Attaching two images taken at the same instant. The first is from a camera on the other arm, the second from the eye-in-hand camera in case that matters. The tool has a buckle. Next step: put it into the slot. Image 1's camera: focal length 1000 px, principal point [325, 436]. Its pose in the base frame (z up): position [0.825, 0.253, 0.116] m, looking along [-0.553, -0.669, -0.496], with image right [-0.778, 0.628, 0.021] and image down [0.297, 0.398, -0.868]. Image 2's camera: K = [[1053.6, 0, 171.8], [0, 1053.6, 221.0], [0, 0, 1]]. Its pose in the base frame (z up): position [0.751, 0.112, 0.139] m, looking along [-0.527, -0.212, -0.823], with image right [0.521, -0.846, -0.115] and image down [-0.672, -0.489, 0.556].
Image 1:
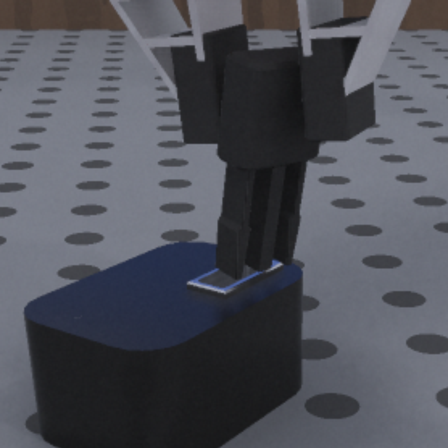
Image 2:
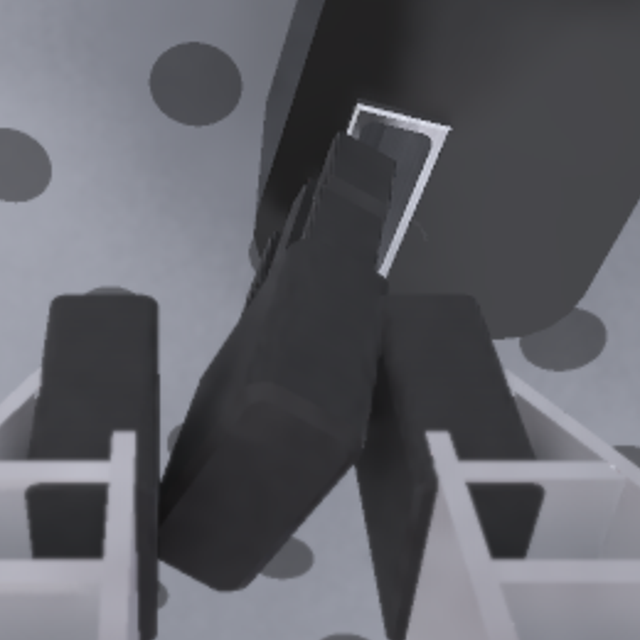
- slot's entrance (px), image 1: [236, 271]
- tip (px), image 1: [254, 265]
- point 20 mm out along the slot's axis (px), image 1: [234, 187]
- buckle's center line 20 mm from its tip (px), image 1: [264, 183]
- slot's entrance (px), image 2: [371, 201]
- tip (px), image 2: [329, 203]
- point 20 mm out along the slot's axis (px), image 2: [379, 306]
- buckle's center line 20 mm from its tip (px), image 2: [300, 302]
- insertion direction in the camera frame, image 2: [0.12, -0.56, 0.82]
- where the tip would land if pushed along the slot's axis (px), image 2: [329, 191]
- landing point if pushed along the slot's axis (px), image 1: [254, 276]
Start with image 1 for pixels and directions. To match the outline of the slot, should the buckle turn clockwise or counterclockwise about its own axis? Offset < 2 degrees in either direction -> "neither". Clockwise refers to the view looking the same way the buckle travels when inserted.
counterclockwise
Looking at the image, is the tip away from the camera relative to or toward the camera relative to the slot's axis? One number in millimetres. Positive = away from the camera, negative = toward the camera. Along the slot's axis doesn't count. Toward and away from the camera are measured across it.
-3.0
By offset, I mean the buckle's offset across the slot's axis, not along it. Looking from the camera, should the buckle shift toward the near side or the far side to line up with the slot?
Far side
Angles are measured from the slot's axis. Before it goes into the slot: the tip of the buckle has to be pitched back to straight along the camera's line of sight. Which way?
Toward the lens
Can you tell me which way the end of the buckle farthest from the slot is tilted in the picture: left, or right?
Right
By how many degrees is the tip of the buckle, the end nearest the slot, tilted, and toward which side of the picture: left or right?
8° to the left
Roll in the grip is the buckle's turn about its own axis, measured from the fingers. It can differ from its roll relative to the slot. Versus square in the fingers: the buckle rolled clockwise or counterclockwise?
clockwise
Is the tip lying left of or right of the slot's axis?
right
